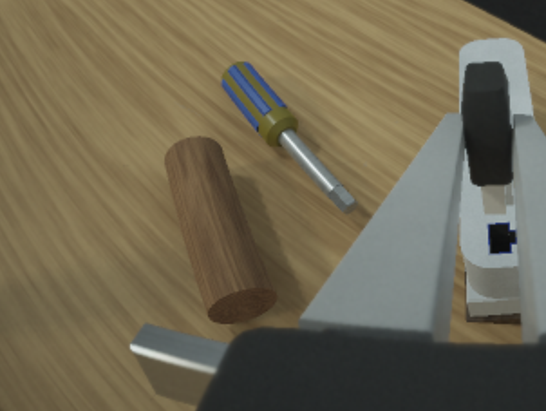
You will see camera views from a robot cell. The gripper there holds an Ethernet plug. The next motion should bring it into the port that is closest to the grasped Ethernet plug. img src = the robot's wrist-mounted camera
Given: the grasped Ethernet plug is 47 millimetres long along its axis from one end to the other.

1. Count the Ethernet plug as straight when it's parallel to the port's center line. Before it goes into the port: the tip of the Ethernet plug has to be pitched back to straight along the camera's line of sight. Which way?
Away from the lens
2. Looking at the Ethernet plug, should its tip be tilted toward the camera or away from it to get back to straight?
away
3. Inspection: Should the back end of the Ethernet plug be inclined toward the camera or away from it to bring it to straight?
The back end should be inclined 5° toward the camera.
